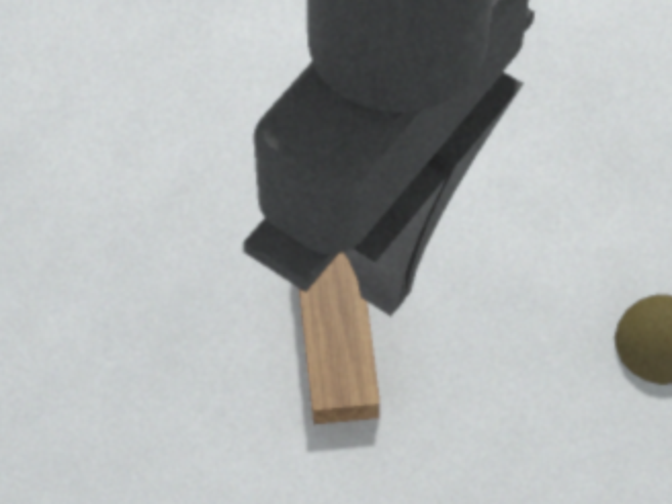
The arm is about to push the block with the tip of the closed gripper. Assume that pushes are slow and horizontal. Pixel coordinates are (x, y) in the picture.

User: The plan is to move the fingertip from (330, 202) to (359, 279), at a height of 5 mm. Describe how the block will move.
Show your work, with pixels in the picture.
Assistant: In the picture, it goes mostly down.
The center of mass is at (337, 333).
The push's line passes right of the center of mass.
Pushing down, right of the center of mass, turns it clockwise.
Answer: It slides, and turns clockwise by about 15° (seen from above).
